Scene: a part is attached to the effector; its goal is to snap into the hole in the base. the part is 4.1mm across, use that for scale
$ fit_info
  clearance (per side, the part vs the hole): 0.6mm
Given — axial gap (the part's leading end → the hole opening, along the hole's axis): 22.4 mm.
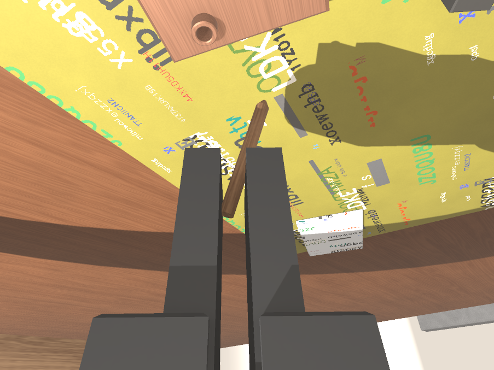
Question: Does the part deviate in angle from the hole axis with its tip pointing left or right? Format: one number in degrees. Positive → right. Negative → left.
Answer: 20
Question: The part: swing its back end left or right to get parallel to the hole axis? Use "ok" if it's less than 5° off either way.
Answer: Right
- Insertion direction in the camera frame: [-0.04, -0.85, 0.52]
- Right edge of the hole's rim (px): (212,34)
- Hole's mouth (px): (204,34)
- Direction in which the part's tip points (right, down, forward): [0.29, -0.88, 0.38]
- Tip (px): (264,101)
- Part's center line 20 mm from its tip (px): (246,154)
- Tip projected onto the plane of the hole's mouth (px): (259,56)
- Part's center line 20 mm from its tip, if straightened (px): (270,151)
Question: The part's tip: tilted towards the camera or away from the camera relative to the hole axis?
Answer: Towards
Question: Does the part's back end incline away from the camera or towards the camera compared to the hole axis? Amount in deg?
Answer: 7° away
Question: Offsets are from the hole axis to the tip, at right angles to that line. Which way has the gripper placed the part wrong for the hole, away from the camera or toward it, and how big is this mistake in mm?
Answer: Away from the camera, 9 mm.
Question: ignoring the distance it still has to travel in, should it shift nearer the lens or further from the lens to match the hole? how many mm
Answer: nearer the lens, 9 mm
